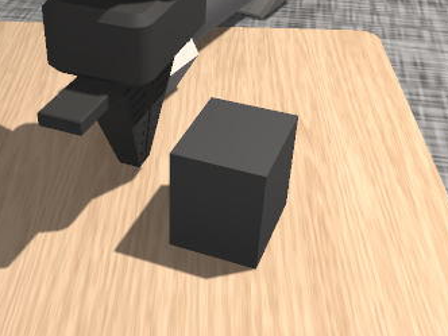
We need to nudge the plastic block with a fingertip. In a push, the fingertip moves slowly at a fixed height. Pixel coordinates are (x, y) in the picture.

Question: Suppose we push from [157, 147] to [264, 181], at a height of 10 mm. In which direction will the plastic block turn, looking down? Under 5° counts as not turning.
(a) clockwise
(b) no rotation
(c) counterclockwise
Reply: a
